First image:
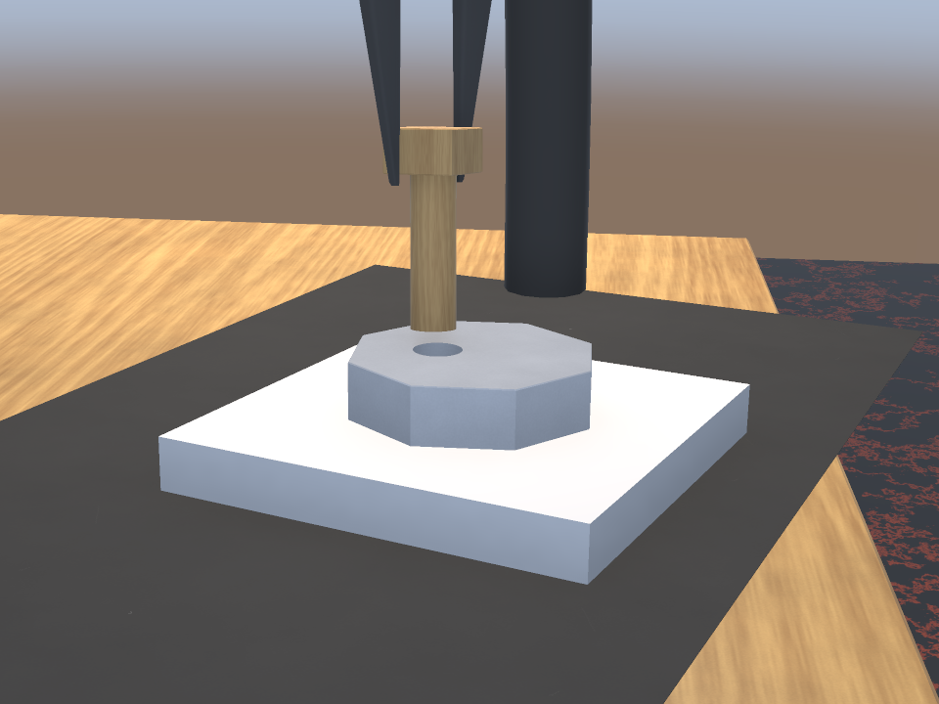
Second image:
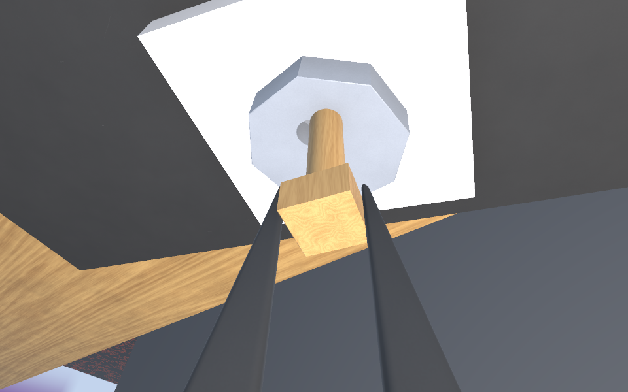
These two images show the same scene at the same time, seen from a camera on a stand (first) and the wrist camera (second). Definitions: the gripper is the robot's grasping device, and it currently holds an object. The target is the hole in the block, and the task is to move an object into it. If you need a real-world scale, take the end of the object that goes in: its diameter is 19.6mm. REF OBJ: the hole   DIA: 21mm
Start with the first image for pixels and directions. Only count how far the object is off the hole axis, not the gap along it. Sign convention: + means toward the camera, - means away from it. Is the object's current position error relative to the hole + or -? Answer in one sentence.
The error is -.
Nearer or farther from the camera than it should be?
farther
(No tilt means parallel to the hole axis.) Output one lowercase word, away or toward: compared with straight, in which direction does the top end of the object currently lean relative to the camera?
away
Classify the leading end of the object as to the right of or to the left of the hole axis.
left
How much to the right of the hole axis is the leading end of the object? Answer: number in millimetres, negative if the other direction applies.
-2
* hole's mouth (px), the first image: [437, 349]
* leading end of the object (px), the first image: [433, 328]
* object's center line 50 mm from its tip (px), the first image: [433, 211]
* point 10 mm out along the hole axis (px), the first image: [437, 326]
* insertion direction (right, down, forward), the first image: [-0.01, 0.96, 0.28]
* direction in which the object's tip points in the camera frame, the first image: [0.00, 0.99, 0.17]
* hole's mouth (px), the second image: [313, 133]
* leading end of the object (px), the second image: [326, 123]
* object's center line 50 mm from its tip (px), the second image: [325, 176]
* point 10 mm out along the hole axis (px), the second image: [311, 143]
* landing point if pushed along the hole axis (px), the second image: [326, 118]
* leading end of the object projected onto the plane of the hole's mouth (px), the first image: [433, 340]
